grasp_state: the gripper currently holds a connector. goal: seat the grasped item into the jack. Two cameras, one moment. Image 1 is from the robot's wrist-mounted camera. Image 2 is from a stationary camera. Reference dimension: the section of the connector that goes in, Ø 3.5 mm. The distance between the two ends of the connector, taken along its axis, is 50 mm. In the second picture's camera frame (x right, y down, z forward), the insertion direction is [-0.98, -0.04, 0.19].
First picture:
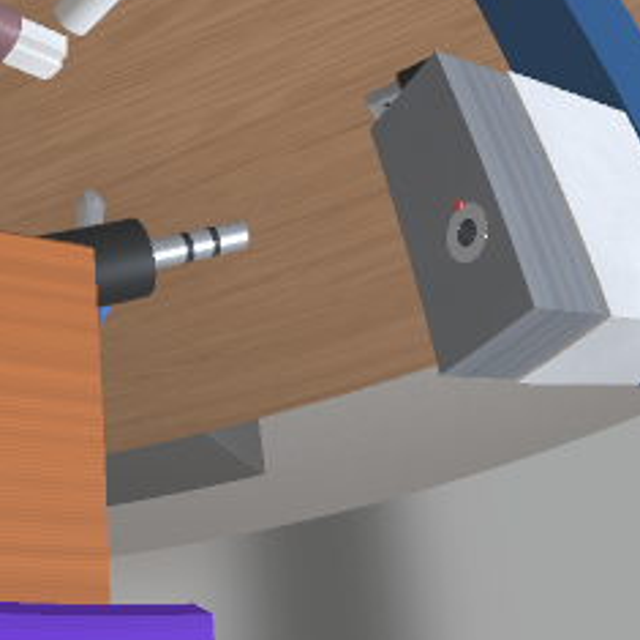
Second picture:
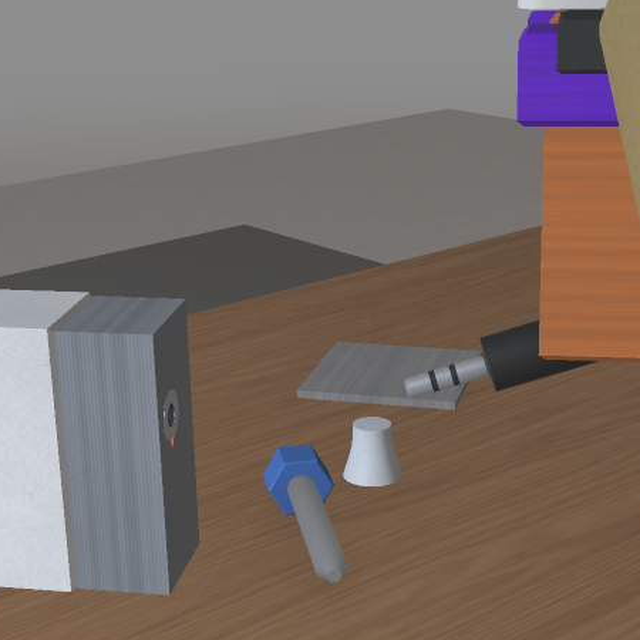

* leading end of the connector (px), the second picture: (406, 389)
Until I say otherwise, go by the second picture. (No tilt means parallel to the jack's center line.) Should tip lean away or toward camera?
away
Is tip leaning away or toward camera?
toward
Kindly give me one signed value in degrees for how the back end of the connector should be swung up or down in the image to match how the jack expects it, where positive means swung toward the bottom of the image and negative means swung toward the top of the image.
+19°
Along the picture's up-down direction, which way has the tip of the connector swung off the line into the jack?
Downward
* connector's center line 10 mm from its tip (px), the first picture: (170, 250)
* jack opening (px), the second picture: (170, 415)
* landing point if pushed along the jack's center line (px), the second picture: (169, 378)
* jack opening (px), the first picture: (467, 232)
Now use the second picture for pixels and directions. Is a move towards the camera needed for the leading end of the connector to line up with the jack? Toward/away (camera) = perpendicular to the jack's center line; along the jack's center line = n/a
no
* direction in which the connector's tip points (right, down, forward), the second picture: [-0.95, 0.29, 0.09]
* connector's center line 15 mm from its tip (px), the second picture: (493, 363)
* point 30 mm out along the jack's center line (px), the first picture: (307, 202)
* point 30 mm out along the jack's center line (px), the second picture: (342, 423)
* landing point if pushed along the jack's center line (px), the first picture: (477, 271)
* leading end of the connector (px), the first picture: (244, 234)
